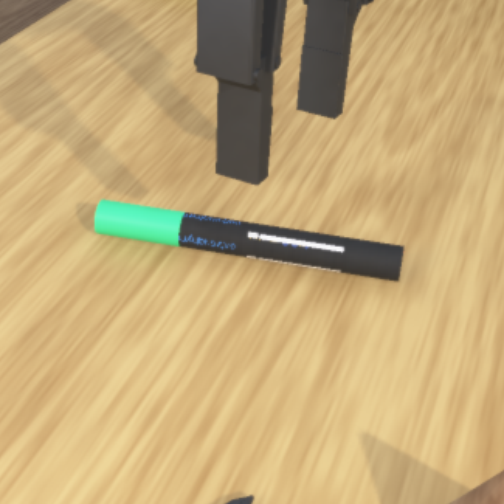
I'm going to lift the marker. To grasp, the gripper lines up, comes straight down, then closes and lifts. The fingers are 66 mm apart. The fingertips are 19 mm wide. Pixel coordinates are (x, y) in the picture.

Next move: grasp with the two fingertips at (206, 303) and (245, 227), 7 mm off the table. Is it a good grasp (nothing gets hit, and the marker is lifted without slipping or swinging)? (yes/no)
yes
